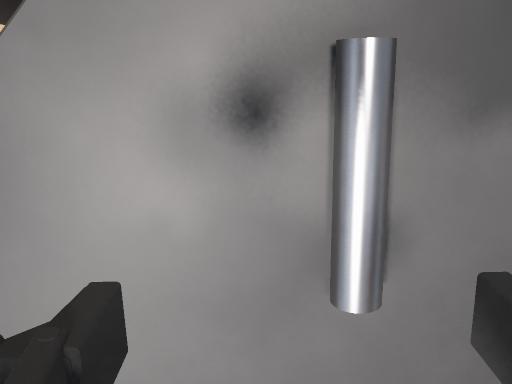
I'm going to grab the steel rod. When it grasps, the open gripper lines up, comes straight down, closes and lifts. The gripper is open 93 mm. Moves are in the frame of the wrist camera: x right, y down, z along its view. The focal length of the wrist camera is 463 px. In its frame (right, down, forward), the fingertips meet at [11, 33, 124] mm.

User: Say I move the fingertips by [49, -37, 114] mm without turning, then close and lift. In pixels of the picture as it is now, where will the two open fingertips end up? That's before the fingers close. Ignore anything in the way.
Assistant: [282, 186] and [464, 181]

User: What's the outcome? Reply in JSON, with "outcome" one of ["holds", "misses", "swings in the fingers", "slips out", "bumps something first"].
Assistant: {"outcome": "holds"}
